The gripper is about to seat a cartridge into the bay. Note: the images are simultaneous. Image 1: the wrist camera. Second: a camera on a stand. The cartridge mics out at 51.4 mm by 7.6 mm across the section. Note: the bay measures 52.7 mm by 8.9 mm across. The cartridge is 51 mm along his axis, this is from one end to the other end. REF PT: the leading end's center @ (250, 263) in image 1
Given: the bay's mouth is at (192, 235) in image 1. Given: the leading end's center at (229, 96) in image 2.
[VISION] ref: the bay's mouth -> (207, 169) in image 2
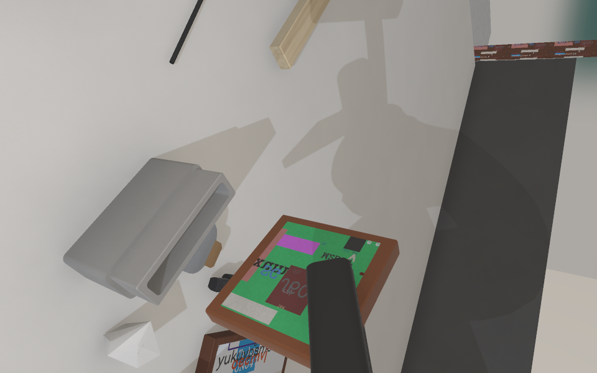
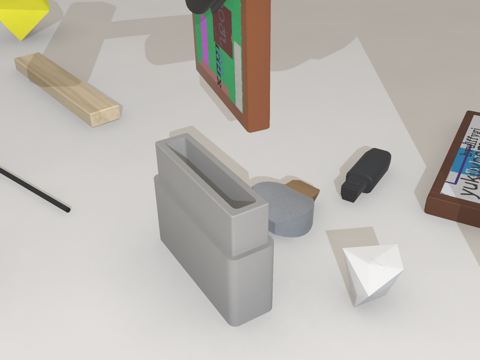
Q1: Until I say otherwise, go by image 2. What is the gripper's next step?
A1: Tilt the cartridge's rear end 2° away from the viewer, pivoting on its leading end. Turn it 10° anticlockwise, as seen from its rear end. Move the cartridge 9 mm to the left and 5 mm toward the viewer. Then slide it straight in.
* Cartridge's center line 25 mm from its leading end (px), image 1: (302, 280)
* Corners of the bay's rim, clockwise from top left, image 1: (221, 180), (230, 193), (158, 296), (145, 285)
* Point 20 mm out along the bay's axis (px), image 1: (228, 245)
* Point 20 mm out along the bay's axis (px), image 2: (204, 119)
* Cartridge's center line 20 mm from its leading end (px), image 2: (227, 40)
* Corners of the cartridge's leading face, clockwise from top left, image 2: (197, 70), (213, 67), (268, 128), (249, 133)
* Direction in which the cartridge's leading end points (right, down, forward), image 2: [0.02, 0.82, 0.58]
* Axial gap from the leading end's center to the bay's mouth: 26 mm
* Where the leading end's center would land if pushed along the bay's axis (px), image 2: (231, 162)
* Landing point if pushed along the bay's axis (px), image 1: (203, 248)
